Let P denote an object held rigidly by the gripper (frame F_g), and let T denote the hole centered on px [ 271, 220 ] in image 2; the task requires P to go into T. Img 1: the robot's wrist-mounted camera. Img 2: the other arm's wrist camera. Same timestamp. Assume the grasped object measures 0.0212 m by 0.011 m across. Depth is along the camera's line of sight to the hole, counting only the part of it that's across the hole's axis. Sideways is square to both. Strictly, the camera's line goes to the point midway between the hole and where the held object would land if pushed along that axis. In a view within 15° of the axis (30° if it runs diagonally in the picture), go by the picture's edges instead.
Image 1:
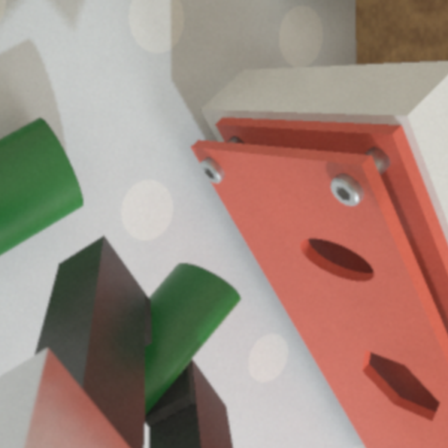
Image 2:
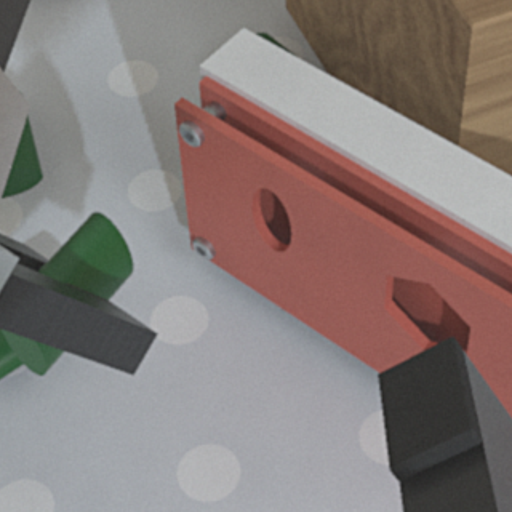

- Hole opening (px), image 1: x=335, y=259
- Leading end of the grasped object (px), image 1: x=207, y=282
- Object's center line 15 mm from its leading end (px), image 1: x=156, y=342
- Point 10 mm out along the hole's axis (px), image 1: x=305, y=290
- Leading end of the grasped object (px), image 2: x=111, y=244
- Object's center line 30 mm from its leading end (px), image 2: x=24, y=342
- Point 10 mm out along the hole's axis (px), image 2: x=243, y=248
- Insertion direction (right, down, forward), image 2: [0.64, -0.60, 0.48]
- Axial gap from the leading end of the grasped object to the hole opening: 29.3 mm
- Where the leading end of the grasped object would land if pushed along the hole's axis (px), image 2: x=198, y=165
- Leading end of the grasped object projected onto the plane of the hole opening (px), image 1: x=308, y=182

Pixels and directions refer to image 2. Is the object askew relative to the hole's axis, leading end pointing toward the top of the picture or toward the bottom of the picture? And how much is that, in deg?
Up, 5.4°

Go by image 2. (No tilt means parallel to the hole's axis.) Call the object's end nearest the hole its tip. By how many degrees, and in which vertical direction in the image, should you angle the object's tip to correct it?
5.4° down

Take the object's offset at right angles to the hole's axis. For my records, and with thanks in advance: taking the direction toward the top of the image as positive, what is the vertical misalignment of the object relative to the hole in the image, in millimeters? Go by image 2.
+20.7 mm

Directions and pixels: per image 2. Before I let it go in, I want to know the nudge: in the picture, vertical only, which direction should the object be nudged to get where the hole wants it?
Down

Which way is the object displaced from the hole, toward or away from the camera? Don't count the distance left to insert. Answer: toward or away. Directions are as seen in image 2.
away

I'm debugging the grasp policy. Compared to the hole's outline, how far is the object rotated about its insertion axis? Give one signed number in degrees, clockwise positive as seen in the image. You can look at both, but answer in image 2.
-8.5°

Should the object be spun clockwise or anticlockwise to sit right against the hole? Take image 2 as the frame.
clockwise

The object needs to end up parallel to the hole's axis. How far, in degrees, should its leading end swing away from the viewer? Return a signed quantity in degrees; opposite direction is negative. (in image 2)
-2.9

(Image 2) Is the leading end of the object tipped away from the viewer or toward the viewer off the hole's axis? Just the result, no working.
Away

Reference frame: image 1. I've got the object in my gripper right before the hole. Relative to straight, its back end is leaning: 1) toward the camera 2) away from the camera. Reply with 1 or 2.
2

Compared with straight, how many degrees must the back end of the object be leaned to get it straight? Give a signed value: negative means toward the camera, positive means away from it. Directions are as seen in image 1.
-3.7°
